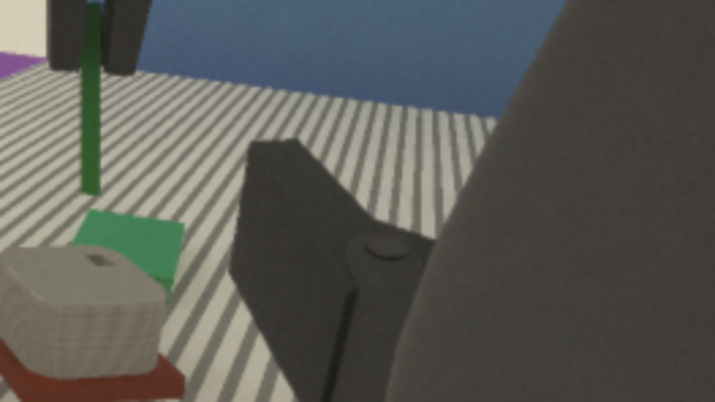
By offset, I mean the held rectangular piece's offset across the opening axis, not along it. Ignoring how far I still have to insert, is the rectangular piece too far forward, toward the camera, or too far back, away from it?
It's too far back.
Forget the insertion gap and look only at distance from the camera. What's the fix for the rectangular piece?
Move it toward the camera.
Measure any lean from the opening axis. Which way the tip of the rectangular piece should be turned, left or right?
It should be turned to the left.
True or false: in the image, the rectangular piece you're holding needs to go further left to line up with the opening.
False
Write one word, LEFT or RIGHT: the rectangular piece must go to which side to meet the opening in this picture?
RIGHT
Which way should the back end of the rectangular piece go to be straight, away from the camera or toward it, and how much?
Toward the camera, 9 degrees.
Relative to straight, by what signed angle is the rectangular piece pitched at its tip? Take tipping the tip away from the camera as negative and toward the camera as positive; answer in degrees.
+9°
